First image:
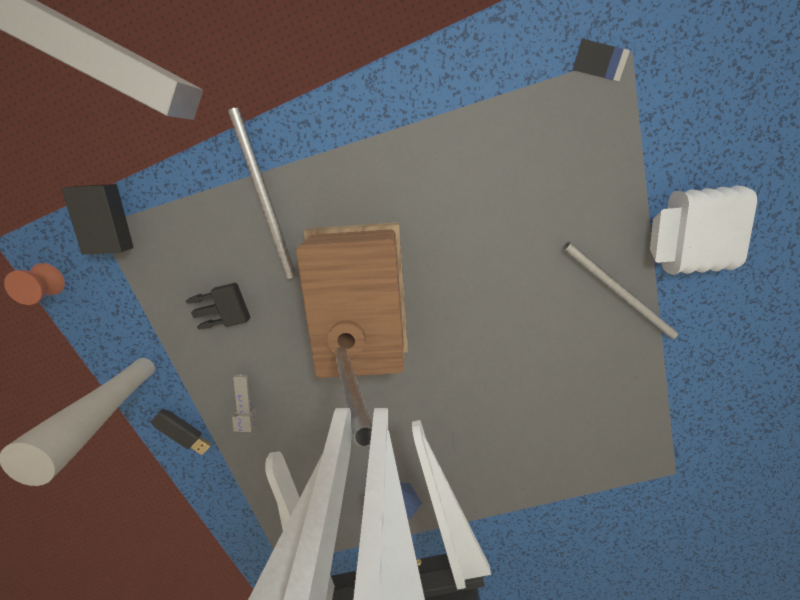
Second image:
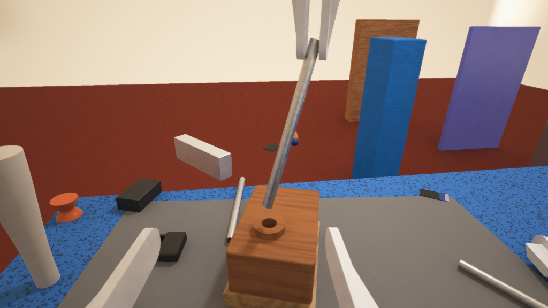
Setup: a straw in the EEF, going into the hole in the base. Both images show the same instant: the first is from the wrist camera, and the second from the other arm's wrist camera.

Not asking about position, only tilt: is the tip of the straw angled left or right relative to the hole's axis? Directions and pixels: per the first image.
left
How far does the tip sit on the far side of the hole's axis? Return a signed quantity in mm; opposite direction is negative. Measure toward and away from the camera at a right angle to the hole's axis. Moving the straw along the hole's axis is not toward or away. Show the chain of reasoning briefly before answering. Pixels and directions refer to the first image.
The first image: tip at (340, 352), hole at (346, 341)
The second image: tip at (267, 206), hole at (269, 222)
Let g be the gap along the axis, d the offset away from the first image's camera, and s the offset to the right in the first image
s ≈ -1.1 mm
In the first image it looks 7.7 mm out along the axis: 0.44 g + 0.9 d = 7.7
In the second image it looks 11.9 mm out along the axis: 0.79 g - 0.52 d - 0.33 s = 11.9
Solving: g = 15.3 mm, d = 1.1 mm
Answer: 1.1
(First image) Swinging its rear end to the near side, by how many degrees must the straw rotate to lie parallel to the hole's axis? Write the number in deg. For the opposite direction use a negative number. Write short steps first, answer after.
Tip at (340, 352)
50 mm back along its center line: (347, 377)
If it were straight, that would be at (327, 397)
The difference has a component of 22.5 px to the near side
At about 1.74 px/mm, that's 22.5 / 1.74 = 12.9 mm
Its rear end leans asin(12.9 / 50) = 15° that way, so its tip points to the far side
Answer: -15
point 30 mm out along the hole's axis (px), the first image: (339, 362)
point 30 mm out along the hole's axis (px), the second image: (269, 188)
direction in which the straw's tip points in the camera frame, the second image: [-0.26, 0.93, 0.26]
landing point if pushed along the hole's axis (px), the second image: (267, 223)
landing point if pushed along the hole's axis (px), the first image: (344, 342)
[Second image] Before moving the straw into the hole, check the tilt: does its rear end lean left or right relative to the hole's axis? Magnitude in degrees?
right, 15 degrees
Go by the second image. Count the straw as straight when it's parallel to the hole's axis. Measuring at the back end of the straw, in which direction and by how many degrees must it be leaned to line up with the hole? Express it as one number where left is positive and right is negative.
+15°
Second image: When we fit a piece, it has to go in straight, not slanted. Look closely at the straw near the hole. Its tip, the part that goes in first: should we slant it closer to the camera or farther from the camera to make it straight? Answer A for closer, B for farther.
B
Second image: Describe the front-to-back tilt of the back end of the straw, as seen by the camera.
Leaning away from the camera
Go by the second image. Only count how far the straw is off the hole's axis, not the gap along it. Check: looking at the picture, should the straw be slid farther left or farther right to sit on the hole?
Farther right
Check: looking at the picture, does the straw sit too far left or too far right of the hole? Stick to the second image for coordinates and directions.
Too far left
